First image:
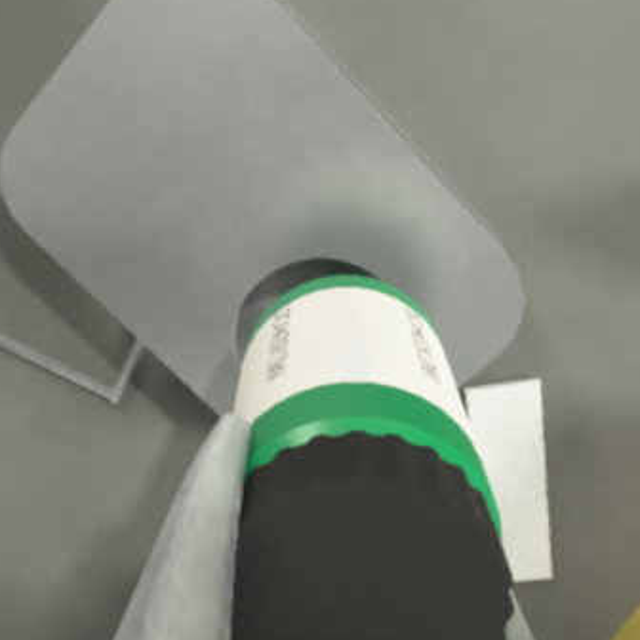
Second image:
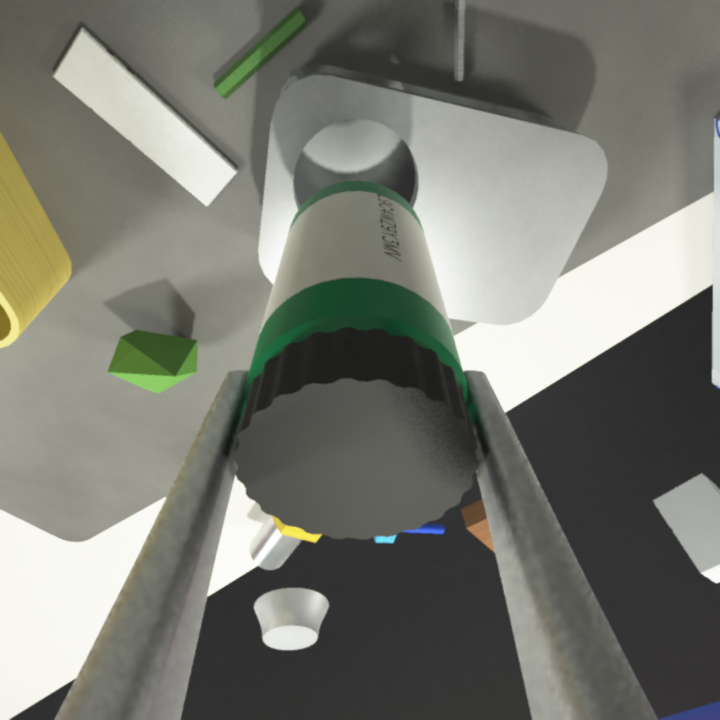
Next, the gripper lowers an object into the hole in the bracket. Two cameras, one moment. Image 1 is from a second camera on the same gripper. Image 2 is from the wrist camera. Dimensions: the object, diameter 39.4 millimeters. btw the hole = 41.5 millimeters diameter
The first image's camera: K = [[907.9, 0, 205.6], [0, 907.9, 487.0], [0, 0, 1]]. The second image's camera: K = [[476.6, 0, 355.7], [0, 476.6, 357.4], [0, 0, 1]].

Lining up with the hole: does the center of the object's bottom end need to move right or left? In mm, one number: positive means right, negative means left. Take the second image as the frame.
3.3
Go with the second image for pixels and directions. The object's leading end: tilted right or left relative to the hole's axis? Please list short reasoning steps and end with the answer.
Leading end at (356, 247)
50 mm back along its center line: (356, 350)
If it were straight, that would be at (372, 349)
The difference has a component of 16.1 px left
At about 4.85 px/mm, that's 16.1 / 4.85 = 3.3 mm
Its back end leans asin(3.3 / 50) = 4° that way, so its leading end points right
Final answer: right
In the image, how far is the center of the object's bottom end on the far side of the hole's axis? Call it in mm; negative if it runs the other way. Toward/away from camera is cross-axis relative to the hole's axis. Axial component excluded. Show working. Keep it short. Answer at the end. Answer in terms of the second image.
The second image: leading end at (356, 247), hole at (356, 188)
The first image: leading end at (341, 369), hole at (319, 347)
Let g be the gap along the axis, d the offset away from the second image's camera, and s the offset to the right in the second image
s ≈ -3.3 mm
In the second image it looks 15.9 mm out along the axis: 0.31 g + 0.95 d + 0.03 s = 15.9
In the first image it looks 3.6 mm out along the axis: 0.31 g - 0.92 d - 0.24 s = 3.6
Solving: g = 30.0 mm, d = 7.1 mm
Final answer: 7.1
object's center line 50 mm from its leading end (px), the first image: (349, 487)
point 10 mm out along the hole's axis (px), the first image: (316, 361)
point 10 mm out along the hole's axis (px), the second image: (358, 198)
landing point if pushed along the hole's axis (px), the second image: (350, 211)
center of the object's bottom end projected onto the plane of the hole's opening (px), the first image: (345, 325)
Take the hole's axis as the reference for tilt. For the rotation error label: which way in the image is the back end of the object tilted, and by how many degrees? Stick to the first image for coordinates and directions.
Right, 4°
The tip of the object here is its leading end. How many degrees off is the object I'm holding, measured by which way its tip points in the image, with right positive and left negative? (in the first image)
-4°
